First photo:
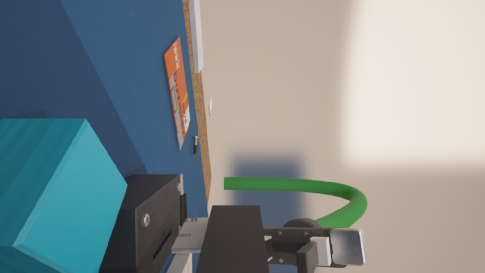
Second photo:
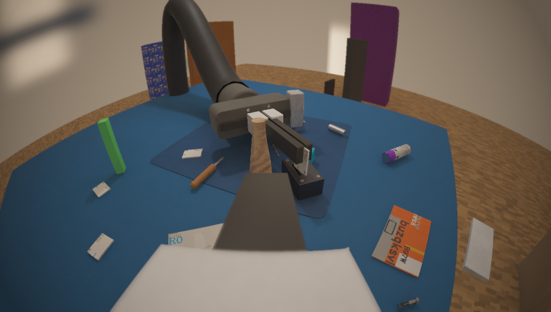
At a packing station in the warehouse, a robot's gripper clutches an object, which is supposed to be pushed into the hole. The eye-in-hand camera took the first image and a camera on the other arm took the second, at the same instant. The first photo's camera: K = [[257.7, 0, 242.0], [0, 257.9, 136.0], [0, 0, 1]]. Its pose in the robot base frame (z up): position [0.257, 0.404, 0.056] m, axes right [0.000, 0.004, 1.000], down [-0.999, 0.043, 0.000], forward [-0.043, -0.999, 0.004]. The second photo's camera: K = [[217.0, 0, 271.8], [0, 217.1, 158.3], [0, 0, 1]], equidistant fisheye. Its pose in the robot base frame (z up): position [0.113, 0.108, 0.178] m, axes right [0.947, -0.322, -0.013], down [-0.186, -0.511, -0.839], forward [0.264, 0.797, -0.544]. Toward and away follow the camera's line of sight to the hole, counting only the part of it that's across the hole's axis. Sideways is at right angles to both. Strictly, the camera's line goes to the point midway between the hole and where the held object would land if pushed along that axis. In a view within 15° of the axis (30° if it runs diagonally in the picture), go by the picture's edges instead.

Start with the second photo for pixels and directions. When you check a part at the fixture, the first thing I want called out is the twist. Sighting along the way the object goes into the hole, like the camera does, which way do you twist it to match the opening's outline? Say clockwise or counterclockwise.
clockwise

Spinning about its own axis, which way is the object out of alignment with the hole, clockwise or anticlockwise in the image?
It's out anticlockwise.

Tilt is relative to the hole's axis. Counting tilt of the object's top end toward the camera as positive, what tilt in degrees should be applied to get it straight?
3.6°

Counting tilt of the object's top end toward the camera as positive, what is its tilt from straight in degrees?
-3.6°

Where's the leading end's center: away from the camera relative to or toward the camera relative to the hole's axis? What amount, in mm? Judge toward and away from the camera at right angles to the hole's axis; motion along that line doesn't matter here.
8 mm toward

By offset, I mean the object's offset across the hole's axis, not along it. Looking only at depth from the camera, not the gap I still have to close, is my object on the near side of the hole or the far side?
It's on the near side.
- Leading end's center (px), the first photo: (179, 233)
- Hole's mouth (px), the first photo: (163, 244)
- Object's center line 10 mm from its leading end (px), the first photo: (201, 233)
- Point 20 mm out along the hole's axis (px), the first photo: (212, 244)
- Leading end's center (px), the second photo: (300, 170)
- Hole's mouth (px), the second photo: (296, 169)
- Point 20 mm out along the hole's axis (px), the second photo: (297, 155)
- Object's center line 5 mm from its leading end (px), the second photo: (300, 167)
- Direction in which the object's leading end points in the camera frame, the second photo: [-0.01, 0.87, 0.49]
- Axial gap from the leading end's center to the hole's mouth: 4 mm
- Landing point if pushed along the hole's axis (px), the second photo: (299, 173)
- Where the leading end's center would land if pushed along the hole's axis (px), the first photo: (170, 233)
